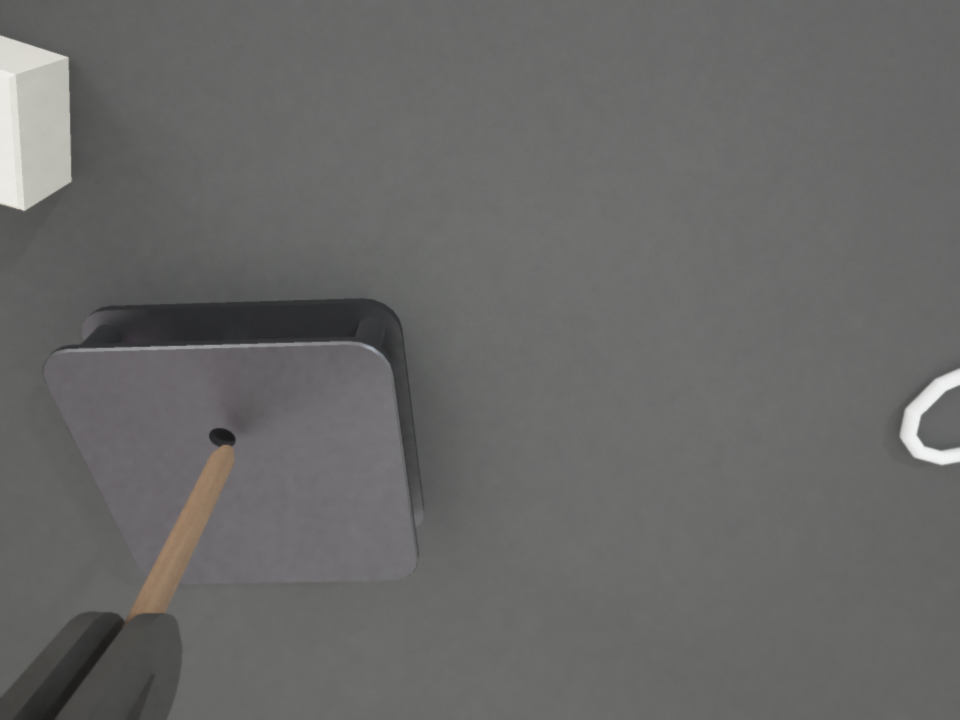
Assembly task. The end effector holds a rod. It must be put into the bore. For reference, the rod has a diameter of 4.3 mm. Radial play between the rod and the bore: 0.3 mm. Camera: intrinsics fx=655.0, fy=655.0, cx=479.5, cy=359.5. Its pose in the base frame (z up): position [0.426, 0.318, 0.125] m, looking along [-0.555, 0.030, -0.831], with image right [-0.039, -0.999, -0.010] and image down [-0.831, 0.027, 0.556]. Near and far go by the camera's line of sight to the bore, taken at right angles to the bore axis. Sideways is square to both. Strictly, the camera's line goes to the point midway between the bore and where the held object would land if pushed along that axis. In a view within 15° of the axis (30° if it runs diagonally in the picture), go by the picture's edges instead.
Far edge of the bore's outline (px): (218, 446)
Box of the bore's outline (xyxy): [208, 427, 235, 448]
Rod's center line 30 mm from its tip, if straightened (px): (158, 587)
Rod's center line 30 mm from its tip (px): (159, 587)

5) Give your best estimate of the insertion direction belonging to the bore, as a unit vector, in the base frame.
[0.00, 0.00, -1.00]

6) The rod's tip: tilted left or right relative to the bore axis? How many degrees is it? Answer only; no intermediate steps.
0 degrees
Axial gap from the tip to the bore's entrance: 3.5 mm
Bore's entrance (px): (222, 438)

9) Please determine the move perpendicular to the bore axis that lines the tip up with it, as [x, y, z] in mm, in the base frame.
[-0.1, 2.1, 0.0]
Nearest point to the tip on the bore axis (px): (216, 450)

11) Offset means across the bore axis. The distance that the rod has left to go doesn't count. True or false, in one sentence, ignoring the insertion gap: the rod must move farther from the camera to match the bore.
True, it must move farther from the camera.

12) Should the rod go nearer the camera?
No

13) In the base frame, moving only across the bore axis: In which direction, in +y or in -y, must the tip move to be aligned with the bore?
+y
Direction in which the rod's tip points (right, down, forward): [0.01, -0.56, 0.83]
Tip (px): (227, 449)

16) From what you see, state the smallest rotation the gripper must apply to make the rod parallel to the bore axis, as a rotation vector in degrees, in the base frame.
[0, 0, 0]
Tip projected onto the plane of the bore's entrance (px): (233, 437)
